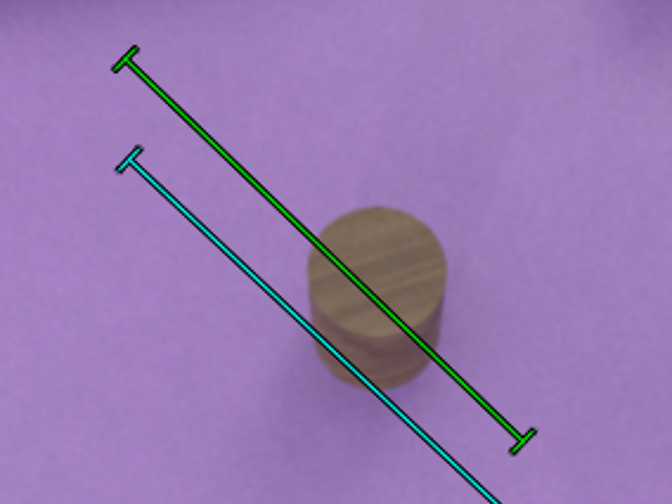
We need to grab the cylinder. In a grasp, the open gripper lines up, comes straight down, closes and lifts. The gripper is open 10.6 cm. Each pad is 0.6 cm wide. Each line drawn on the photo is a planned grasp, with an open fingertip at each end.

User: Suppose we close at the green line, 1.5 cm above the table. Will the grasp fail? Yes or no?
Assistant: No
